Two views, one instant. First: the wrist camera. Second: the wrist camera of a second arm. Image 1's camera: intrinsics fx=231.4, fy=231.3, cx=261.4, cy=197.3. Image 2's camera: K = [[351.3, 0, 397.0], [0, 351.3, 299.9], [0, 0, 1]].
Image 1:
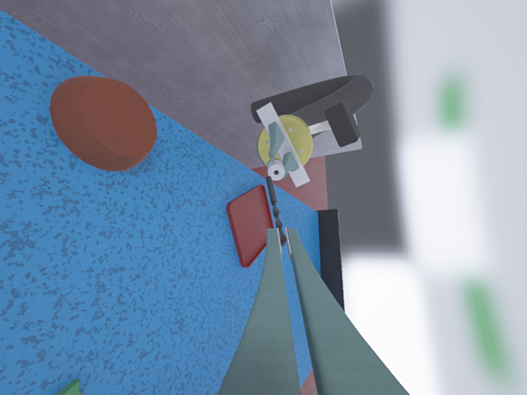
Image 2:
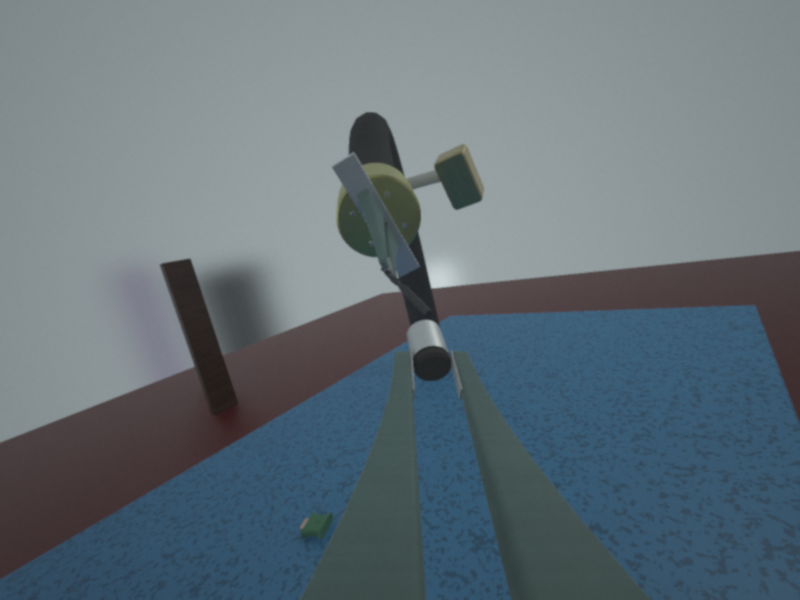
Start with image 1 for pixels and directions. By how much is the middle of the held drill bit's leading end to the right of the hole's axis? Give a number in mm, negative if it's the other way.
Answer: -7.8
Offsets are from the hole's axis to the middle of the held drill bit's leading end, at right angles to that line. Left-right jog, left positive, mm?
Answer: -7.8 mm
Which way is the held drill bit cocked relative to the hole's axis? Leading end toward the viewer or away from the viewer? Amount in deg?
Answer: Toward, 17 degrees
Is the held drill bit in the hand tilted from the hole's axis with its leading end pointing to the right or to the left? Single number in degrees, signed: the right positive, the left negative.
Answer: -2
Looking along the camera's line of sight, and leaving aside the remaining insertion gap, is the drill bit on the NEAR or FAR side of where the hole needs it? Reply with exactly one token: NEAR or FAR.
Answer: NEAR
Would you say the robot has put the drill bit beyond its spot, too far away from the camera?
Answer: No
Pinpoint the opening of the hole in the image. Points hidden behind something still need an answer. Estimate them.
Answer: (276, 172)
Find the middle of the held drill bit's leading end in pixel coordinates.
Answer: (268, 177)
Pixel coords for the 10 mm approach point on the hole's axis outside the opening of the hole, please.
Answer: (277, 175)
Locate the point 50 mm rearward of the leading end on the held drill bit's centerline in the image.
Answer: (278, 220)
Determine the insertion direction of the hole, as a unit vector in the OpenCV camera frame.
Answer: [-0.02, -0.41, 0.91]
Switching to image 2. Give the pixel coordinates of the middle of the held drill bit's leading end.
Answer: (429, 314)
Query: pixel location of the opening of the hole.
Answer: (423, 334)
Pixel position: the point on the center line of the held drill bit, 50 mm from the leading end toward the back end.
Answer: (393, 278)
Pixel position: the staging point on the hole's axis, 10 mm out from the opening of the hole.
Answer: (420, 322)
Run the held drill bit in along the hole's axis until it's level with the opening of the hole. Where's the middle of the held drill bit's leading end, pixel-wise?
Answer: (438, 342)
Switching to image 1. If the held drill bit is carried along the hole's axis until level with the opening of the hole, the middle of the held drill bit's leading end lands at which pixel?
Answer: (267, 169)
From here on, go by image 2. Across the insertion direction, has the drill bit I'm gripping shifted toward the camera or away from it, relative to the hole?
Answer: It has shifted away from the camera.
